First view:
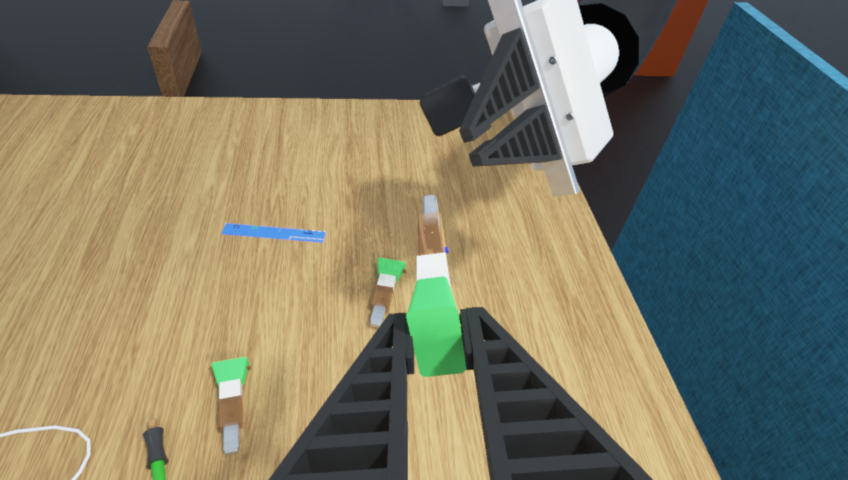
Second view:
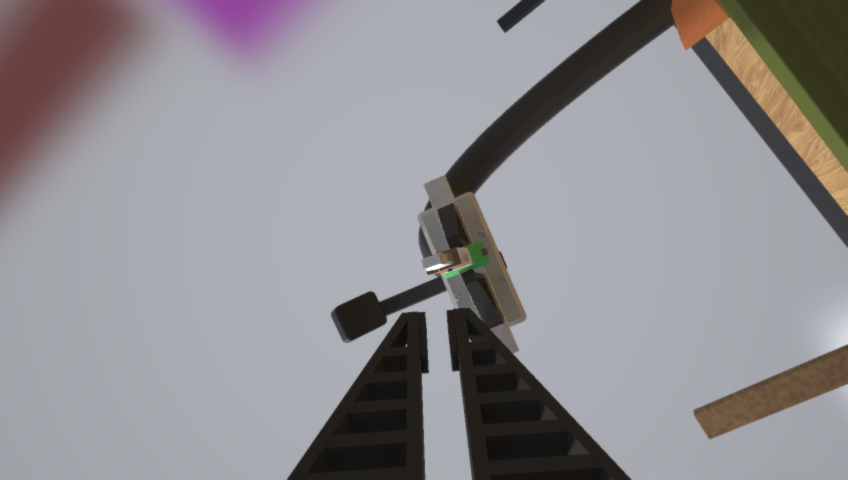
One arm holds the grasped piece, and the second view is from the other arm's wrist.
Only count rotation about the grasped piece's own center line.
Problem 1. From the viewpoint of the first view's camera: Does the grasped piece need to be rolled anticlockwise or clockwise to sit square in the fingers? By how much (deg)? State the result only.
4° clockwise
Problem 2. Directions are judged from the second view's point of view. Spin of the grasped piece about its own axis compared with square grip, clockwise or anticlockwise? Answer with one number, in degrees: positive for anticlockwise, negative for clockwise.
-4
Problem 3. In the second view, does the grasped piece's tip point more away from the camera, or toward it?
toward
